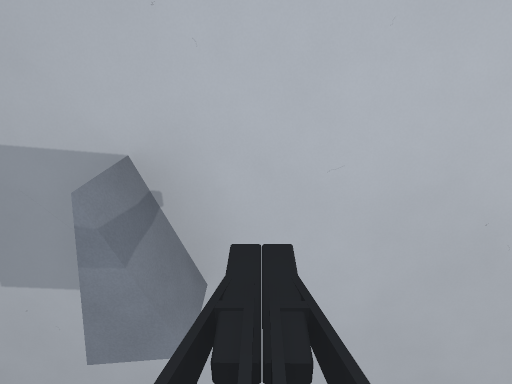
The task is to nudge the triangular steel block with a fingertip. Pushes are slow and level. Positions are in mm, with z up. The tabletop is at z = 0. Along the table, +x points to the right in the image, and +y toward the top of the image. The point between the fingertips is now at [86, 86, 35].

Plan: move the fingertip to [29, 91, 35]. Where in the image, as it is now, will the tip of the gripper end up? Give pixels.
[90, 239]

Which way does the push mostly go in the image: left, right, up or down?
left

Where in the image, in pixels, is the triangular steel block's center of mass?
[140, 277]

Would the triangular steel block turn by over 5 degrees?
Yes.
